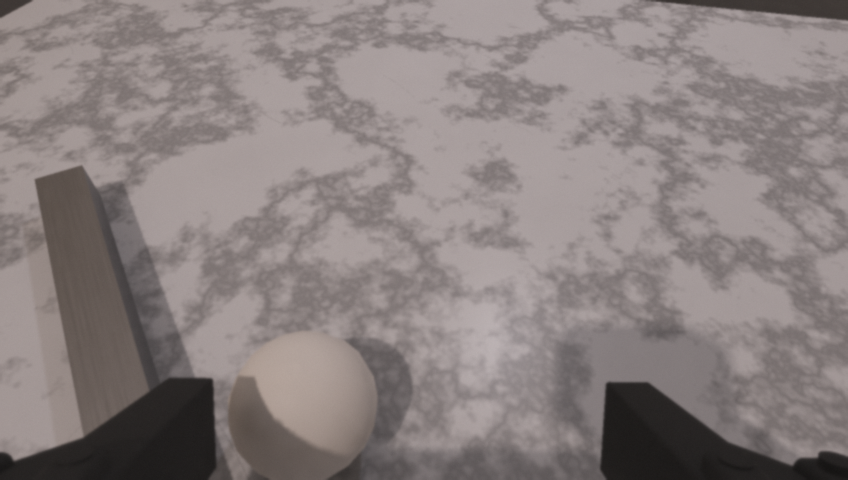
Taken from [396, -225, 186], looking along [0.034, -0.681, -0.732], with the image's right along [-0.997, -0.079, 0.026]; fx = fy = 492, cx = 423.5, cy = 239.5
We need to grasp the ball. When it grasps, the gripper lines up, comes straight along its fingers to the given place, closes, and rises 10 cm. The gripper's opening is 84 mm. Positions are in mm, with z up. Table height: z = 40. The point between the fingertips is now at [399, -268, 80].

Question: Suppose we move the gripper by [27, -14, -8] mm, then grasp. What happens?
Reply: It's held firmly, and lifts cleanly.

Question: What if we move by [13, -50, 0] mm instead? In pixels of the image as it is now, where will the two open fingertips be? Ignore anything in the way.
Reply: [233, 246] and [526, 251]

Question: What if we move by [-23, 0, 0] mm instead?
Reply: [320, 433] and [709, 436]
